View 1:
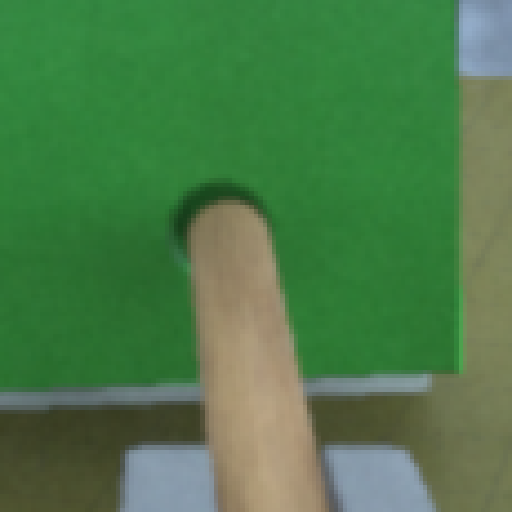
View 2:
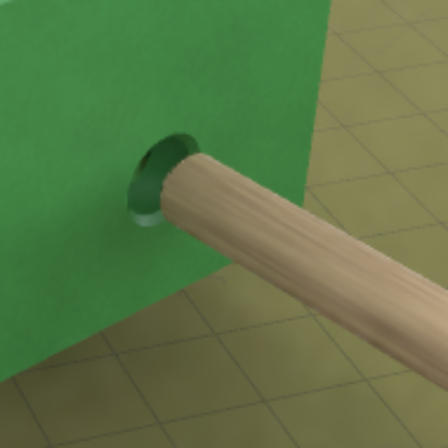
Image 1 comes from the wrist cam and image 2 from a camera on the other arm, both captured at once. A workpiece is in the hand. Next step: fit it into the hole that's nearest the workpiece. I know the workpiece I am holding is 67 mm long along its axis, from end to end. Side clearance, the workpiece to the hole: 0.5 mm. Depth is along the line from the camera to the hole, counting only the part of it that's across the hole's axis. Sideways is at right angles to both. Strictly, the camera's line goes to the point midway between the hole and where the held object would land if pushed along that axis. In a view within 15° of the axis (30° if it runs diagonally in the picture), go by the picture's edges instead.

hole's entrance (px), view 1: (219, 231)
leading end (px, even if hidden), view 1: (228, 236)
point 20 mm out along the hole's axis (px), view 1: (234, 318)
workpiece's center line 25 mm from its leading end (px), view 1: (244, 343)
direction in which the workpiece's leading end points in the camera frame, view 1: [0.01, -0.17, 0.99]
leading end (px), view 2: (180, 184)
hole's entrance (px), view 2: (164, 180)
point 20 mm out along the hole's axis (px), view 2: (331, 280)
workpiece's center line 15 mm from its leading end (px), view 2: (303, 256)
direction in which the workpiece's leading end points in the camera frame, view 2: [-0.62, -0.39, 0.68]
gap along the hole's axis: 1.4 mm
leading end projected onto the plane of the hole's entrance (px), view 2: (169, 177)
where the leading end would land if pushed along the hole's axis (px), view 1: (227, 231)
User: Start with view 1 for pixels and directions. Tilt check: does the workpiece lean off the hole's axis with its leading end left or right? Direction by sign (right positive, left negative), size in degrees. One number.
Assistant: 1
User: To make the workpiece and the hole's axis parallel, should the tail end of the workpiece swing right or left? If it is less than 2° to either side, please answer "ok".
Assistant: ok
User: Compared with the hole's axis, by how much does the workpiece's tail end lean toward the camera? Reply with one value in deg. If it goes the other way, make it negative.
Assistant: 1
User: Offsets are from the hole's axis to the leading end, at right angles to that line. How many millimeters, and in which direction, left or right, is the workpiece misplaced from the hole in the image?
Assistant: 0.7 mm, right
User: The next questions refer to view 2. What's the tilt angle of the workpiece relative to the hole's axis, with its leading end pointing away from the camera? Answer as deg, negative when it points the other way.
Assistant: 1
